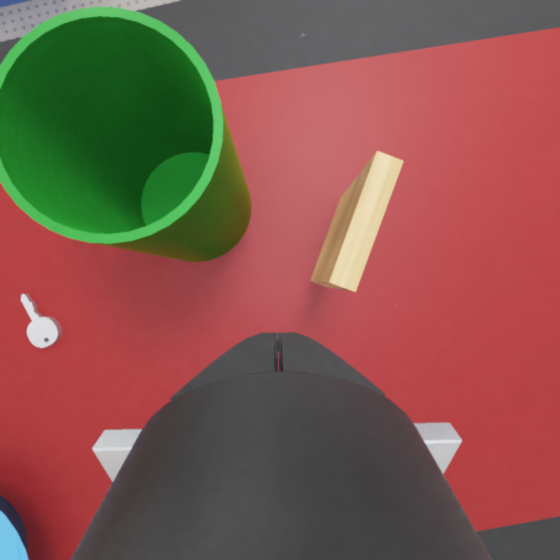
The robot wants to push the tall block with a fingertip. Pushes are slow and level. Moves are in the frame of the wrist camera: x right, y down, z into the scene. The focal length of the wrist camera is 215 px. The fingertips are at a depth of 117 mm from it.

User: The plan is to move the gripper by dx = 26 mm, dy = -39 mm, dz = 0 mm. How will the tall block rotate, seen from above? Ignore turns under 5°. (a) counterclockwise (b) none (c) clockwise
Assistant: b
